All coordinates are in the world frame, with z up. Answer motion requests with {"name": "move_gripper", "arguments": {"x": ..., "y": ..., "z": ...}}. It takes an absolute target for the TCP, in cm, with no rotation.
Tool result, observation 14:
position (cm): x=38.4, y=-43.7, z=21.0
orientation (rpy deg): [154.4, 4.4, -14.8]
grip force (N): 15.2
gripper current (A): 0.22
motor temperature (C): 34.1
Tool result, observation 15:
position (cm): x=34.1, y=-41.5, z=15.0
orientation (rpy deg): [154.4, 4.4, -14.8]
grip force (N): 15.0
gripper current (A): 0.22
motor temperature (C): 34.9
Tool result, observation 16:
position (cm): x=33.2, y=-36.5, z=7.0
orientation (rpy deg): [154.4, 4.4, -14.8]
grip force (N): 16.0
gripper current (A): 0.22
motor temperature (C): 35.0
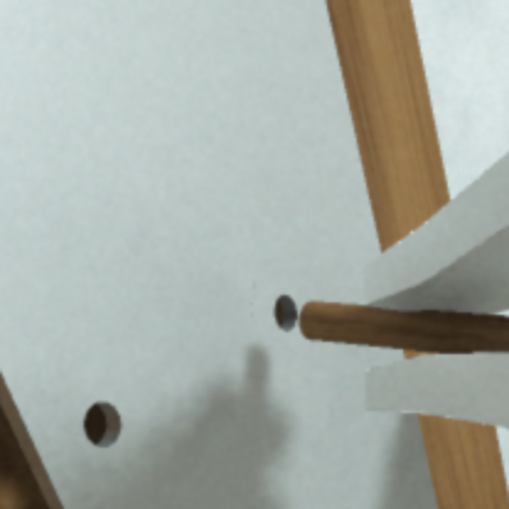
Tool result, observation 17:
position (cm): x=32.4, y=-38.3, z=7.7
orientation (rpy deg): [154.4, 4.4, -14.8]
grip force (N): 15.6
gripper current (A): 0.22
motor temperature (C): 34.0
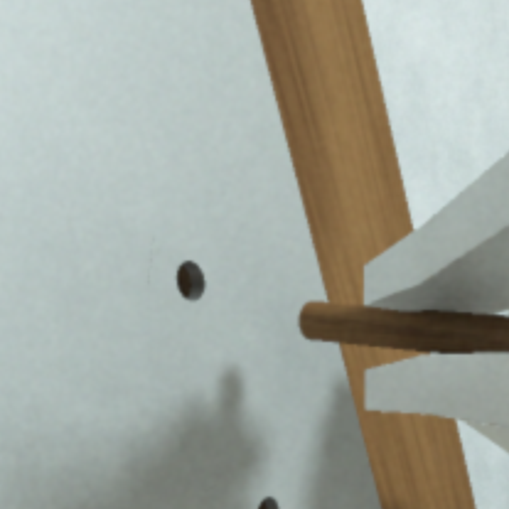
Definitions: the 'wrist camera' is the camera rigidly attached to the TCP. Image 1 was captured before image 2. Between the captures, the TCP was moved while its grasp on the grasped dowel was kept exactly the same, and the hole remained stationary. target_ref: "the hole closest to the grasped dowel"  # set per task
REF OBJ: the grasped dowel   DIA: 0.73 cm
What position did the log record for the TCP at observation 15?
x=34.1, y=-41.5, z=15.0
